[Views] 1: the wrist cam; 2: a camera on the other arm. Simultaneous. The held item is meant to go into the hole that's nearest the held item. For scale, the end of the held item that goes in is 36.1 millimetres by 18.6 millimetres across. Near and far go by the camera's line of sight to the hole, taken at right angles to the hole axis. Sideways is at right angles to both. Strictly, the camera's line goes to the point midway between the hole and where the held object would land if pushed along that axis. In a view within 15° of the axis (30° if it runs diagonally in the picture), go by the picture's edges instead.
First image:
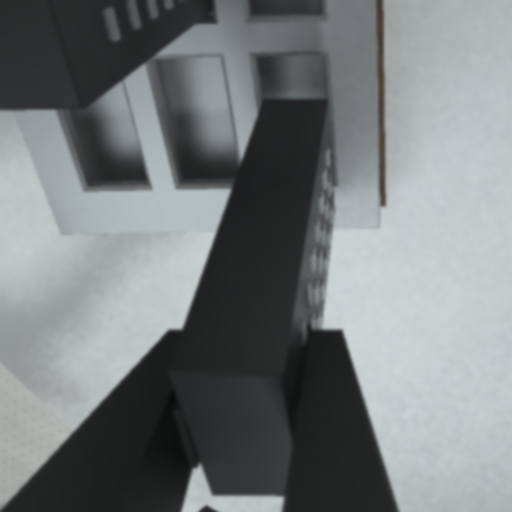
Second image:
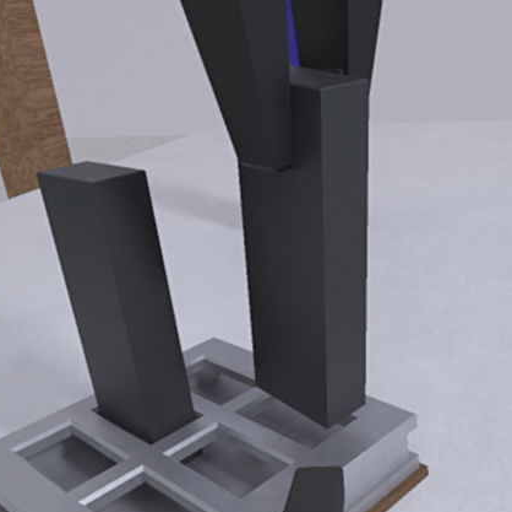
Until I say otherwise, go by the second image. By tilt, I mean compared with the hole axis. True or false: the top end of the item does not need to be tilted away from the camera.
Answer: False

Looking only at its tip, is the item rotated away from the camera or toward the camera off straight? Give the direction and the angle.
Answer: Away from the camera, 6°

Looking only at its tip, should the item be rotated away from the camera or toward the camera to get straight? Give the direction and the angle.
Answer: Toward the camera, 6°

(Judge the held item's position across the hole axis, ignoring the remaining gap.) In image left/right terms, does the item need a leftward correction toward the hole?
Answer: Yes

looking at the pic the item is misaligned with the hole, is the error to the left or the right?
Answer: to the right

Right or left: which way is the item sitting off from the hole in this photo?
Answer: right

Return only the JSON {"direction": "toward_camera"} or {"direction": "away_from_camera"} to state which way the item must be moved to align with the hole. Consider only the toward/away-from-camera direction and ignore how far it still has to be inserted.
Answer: {"direction": "away_from_camera"}

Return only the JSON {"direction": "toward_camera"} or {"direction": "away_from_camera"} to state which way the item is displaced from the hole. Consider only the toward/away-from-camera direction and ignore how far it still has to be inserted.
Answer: {"direction": "toward_camera"}

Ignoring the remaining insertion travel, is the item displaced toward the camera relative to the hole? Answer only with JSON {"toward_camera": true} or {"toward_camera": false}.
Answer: {"toward_camera": true}

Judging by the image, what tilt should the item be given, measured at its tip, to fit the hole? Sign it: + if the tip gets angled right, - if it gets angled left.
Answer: 4°
